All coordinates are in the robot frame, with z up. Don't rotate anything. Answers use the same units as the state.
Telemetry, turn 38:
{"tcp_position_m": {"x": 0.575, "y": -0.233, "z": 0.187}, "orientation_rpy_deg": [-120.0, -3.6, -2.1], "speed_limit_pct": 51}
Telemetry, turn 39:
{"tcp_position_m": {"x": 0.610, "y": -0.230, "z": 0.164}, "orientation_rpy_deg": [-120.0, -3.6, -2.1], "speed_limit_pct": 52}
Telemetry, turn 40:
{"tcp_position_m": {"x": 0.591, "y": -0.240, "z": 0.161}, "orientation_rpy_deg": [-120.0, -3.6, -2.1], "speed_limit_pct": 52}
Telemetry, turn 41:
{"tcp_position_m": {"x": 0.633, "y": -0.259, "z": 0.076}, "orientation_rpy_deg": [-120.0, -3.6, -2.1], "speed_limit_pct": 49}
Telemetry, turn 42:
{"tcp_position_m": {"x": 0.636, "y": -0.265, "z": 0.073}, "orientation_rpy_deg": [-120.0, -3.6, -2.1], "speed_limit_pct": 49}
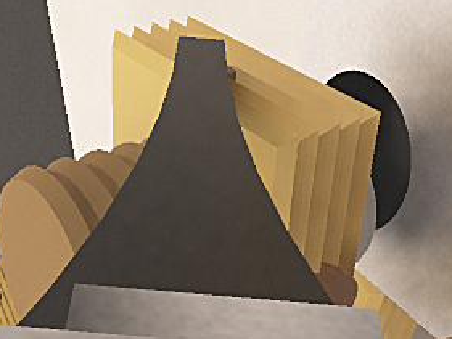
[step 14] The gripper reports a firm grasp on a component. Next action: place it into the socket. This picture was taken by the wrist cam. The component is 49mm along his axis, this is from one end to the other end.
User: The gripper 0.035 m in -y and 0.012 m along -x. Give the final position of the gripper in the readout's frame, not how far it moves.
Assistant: {"x": 0.624, "y": -0.300, "z": 0.073}

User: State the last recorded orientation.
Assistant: [-120.0, -3.6, -2.1]

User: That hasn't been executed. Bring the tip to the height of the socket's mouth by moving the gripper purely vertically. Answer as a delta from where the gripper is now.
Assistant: {"x": 0.000, "y": 0.000, "z": -0.007}
